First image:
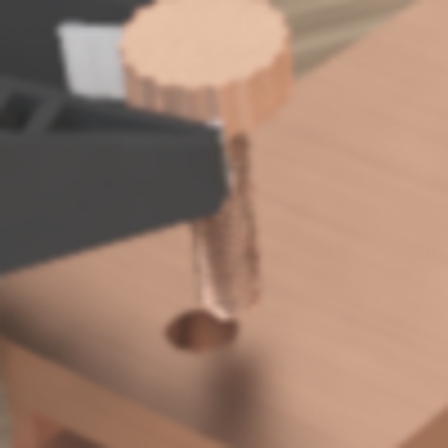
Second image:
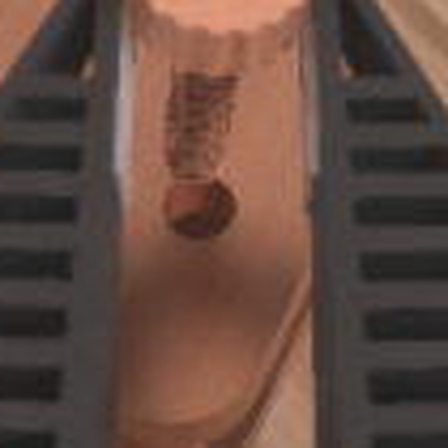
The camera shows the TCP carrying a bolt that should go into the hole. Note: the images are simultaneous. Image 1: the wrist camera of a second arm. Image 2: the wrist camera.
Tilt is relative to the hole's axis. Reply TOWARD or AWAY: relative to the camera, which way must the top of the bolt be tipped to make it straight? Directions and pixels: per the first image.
AWAY
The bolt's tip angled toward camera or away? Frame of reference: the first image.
away
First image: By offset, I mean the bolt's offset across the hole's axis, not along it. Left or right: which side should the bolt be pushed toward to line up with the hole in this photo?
left
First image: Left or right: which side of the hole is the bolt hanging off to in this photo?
right
